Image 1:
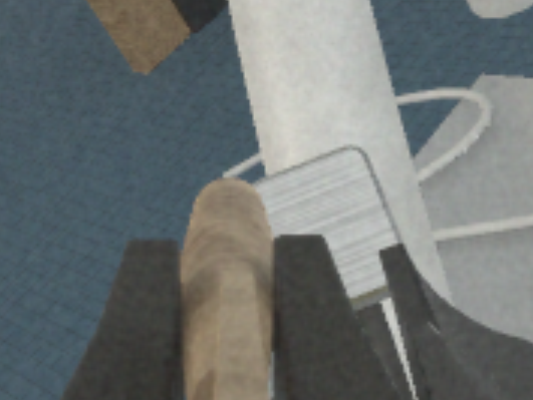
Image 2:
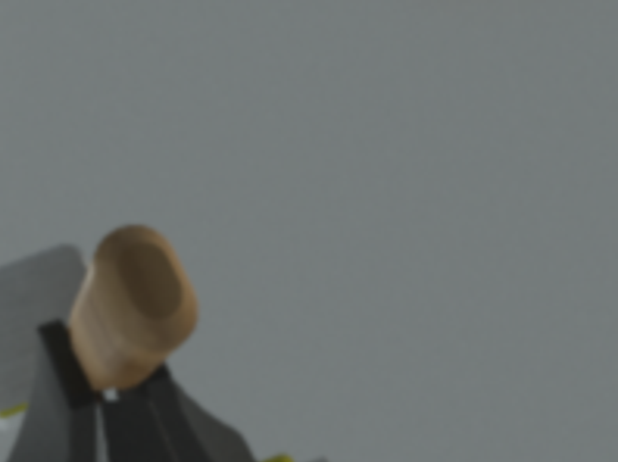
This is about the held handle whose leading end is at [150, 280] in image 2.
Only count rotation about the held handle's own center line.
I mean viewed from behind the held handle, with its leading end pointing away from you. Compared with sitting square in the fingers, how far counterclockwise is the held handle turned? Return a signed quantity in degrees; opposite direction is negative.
-4.8
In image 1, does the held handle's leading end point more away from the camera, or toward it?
Away
